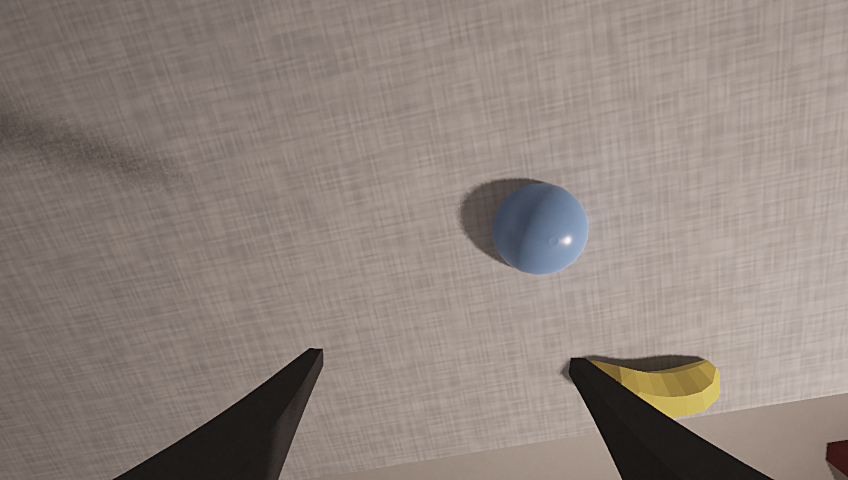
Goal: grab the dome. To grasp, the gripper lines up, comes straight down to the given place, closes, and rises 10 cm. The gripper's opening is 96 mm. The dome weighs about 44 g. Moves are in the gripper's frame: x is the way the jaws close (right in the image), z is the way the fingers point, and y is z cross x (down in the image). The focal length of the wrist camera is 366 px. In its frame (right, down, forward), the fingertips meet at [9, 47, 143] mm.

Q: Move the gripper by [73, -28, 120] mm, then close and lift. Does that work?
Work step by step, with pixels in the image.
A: Open fingertips: [475, 224] and [615, 229]
Their height above the table: 10 mm
Way in: clear.
The fingers overlap it by 23 mm from their tips.
Width at the pads: 62 mm
Once gripped, the pads press on it about 20° from head-on.
Weight: about 44 g
Center of mass: [543, 233], 4 mm horizontally from the middle of where it's gripped
The pads can hold that.
Answer: Yes

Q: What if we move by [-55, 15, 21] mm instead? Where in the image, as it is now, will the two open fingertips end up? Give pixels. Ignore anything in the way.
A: [217, 354] and [427, 362]

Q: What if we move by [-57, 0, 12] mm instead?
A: [195, 335] and [423, 343]

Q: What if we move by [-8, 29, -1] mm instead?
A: [306, 418] and [541, 427]

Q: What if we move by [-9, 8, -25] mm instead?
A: [275, 419] and [566, 430]
